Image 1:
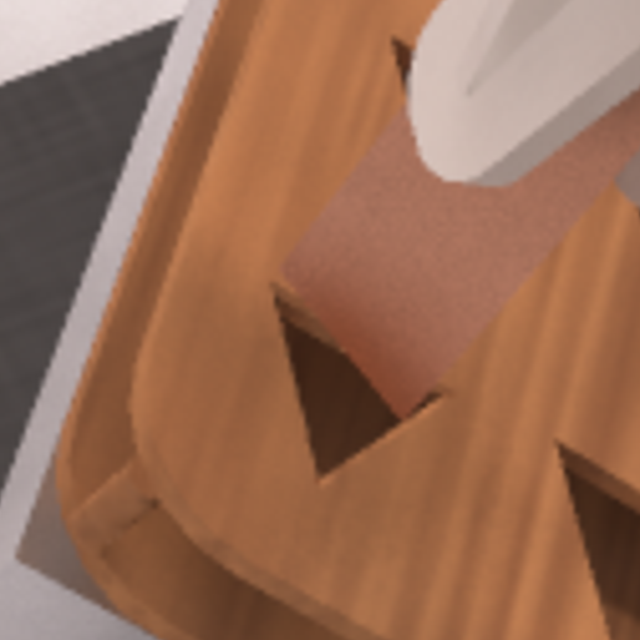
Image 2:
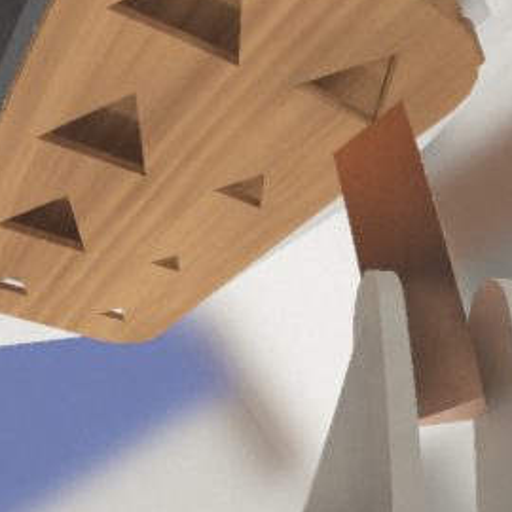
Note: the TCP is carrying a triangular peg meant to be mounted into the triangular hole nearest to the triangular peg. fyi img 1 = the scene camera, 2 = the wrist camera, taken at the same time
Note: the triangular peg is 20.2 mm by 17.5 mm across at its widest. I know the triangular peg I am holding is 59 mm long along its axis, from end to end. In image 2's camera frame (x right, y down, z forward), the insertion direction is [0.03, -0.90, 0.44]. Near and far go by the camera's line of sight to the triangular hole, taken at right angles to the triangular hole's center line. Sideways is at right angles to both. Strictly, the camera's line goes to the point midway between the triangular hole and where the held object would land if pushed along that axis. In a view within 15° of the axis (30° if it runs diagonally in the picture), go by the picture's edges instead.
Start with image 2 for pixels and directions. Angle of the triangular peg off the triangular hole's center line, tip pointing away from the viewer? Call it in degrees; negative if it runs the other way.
-5

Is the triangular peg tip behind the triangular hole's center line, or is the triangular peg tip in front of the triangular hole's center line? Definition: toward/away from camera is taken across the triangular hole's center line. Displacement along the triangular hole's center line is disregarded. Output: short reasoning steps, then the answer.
Image 2: tip at (385, 136), triangular hole at (356, 90)
Image 1: tip at (378, 322), triangular hole at (349, 386)
Let g be the gap along the axis, d the offset away from image 2's camera, and s the offset to the right in image 2
s ≈ 4.6 mm
In image 2 it looks 10.2 mm out along the axis: 0.7 g + 0.72 d - 0.02 s = 10.2
In image 1 it looks -3.0 mm across the axis (down is positive): -0.95 d - 0.3 s = -3.0
Solving: g = 12.9 mm, d = 1.7 mm
Answer: Behind

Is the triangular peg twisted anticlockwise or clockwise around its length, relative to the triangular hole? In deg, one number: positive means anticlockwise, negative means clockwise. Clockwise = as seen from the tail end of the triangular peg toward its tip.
27

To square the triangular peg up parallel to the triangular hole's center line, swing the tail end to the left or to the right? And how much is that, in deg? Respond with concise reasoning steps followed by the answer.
Tip at (385, 136)
50 mm back along its center line: (444, 368)
If it were straight, that would be at (413, 364)
The difference has a component of 31.1 px to the right
At about 5.8 px/mm, that's 31.1 / 5.8 = 5.4 mm
Its tail end leans asin(5.4 / 50) = 6° that way, so its tip points to the left
Answer: Left, 6 degrees
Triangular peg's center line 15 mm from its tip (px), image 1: (443, 244)
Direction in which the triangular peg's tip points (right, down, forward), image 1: [-0.46, 0.53, 0.71]
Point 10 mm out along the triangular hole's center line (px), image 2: (361, 123)
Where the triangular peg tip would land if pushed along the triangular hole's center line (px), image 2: (378, 93)
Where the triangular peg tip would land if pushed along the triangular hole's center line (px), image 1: (310, 381)

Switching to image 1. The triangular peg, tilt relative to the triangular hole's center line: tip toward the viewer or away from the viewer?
Away

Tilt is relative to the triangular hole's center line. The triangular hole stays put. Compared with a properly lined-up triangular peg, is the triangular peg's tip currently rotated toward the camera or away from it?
The tip is rotated 4° away from the camera.
